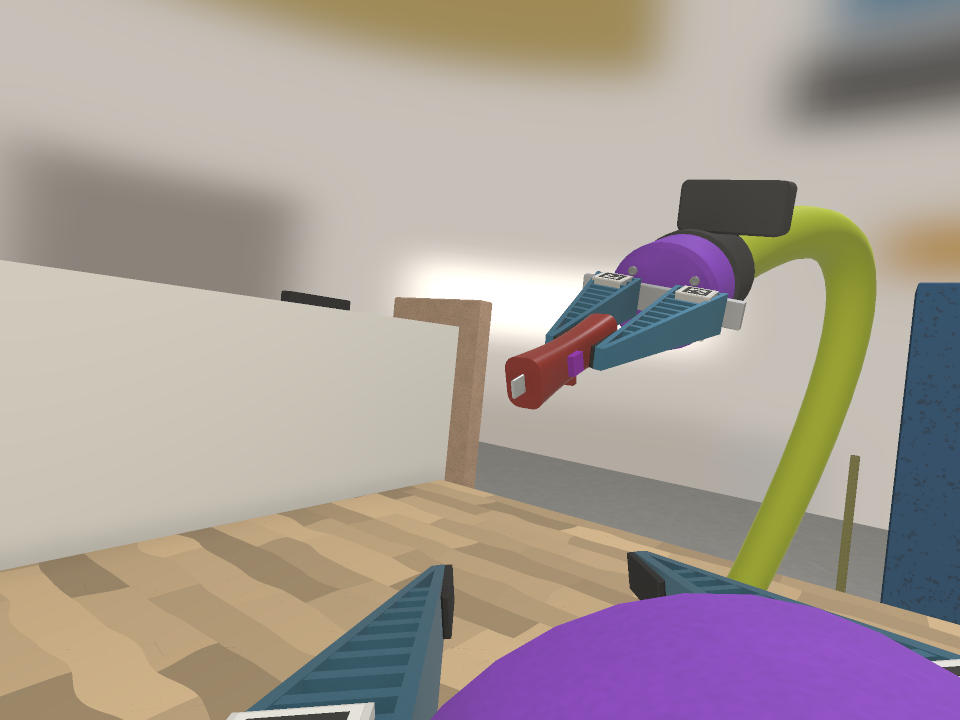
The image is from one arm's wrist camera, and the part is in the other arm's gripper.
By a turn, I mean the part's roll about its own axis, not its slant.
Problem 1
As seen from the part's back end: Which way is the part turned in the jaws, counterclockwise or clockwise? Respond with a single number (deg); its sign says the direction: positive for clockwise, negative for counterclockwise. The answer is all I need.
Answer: 10
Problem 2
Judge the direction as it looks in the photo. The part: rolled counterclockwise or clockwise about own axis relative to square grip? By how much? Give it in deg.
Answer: Counterclockwise, 10°
